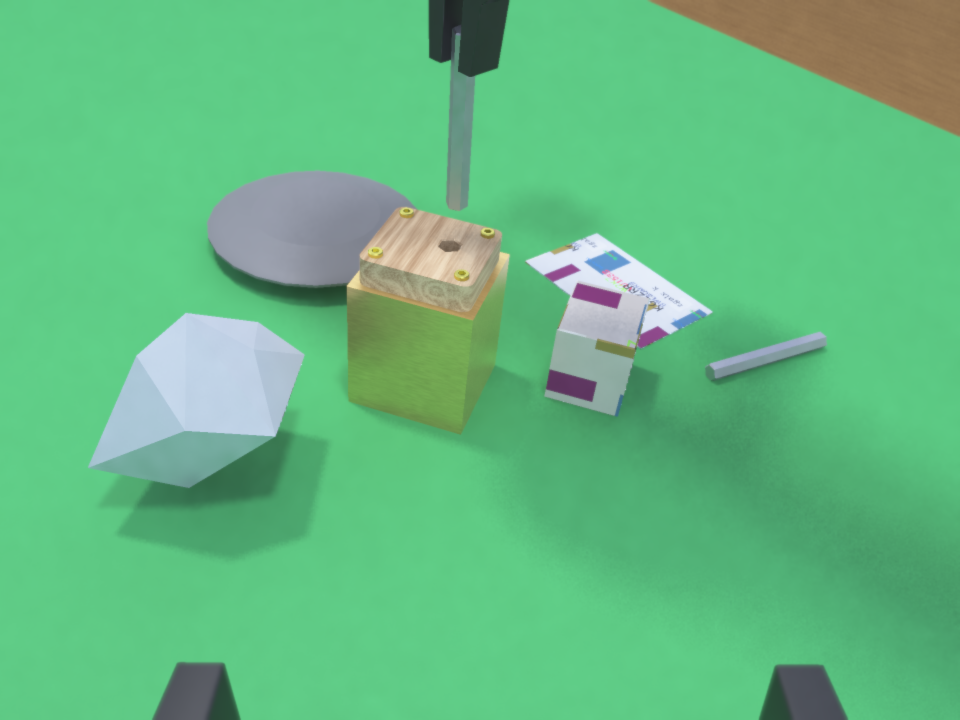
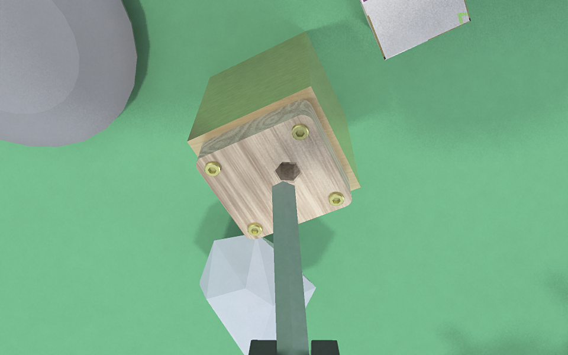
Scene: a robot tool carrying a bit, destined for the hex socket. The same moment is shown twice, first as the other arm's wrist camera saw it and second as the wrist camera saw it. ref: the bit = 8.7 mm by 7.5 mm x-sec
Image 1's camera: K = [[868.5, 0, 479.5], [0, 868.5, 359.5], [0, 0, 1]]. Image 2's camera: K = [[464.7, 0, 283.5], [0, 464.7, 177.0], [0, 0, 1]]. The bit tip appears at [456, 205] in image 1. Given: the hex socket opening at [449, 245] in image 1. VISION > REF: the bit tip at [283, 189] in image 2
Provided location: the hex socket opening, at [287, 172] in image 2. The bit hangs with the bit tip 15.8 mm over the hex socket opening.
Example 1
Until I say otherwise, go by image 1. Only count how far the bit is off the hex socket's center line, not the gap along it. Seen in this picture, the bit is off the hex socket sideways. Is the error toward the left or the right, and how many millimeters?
Toward the right, 1 mm

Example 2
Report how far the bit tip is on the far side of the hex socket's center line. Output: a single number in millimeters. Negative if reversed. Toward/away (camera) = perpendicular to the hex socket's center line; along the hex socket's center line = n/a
4

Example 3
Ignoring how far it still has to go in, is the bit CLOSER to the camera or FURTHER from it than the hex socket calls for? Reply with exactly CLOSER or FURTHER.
FURTHER

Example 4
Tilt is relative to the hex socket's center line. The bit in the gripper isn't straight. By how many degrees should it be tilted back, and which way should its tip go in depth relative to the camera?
6°, tip toward the camera

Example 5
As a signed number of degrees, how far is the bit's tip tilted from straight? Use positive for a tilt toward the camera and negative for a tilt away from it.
-6°
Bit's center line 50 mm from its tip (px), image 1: [462, 85]
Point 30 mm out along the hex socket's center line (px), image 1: [455, 176]
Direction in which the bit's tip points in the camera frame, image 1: [-0.06, 0.69, 0.72]
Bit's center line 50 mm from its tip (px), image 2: [291, 324]
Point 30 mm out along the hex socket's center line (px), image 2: [287, 226]
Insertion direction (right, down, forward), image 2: [0.01, -0.57, 0.82]
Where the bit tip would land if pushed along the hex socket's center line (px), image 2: [283, 163]
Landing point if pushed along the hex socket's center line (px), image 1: [454, 240]
